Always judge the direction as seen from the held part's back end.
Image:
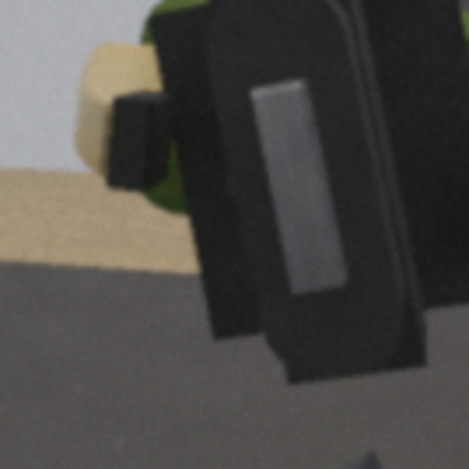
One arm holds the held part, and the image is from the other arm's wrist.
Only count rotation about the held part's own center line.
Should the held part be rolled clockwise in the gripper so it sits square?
No

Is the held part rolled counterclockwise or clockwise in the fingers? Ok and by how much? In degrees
Clockwise, 17 deg
